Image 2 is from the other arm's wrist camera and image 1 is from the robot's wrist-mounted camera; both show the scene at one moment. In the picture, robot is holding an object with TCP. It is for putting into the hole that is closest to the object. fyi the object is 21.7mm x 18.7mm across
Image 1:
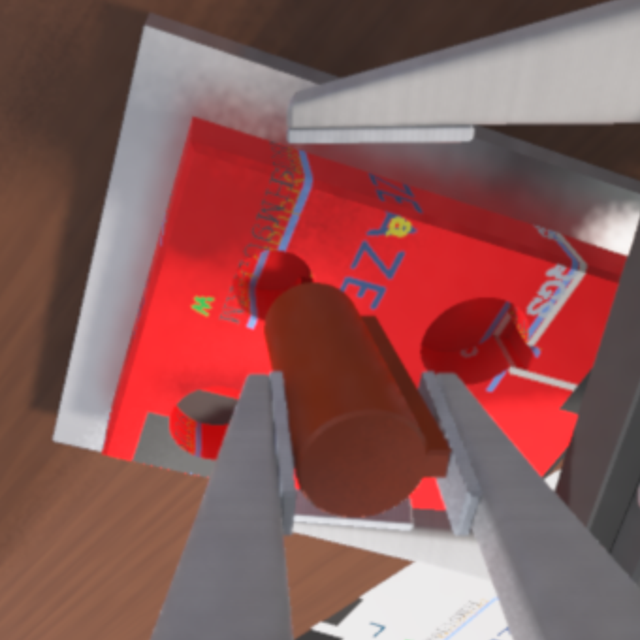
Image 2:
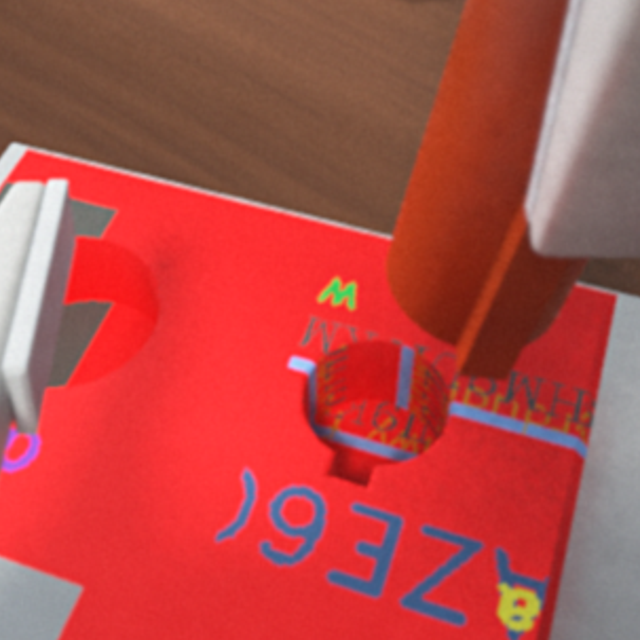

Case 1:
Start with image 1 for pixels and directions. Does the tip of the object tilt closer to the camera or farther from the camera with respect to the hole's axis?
farther
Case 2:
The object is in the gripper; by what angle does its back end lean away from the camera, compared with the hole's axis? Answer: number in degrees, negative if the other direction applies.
-7
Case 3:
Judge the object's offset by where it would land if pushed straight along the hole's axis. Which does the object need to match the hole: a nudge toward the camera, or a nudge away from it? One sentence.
It needs a nudge away from the camera.
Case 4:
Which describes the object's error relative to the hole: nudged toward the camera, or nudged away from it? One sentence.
It's nudged toward the camera.
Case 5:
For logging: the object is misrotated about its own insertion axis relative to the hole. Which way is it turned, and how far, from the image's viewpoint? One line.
counterclockwise 17 degrees
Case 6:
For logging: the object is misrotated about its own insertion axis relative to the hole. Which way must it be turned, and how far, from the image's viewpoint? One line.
clockwise 17 degrees
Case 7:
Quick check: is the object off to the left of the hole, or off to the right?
It's off to the right.
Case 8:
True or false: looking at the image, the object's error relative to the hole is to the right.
True
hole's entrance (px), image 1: (274, 287)
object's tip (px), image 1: (310, 326)
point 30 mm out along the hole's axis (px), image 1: (283, 361)
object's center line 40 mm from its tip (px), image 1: (352, 440)
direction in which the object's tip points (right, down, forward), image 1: [-0.04, -0.51, 0.86]
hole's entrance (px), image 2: (376, 397)
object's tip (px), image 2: (472, 280)
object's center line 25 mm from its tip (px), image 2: (543, 112)
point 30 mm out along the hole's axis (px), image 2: (387, 246)
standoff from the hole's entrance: 30.4 mm
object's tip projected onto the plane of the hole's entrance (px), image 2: (446, 432)
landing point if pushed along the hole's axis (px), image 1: (297, 254)
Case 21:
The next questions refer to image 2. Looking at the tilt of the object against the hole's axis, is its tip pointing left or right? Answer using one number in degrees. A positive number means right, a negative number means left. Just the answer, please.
-8
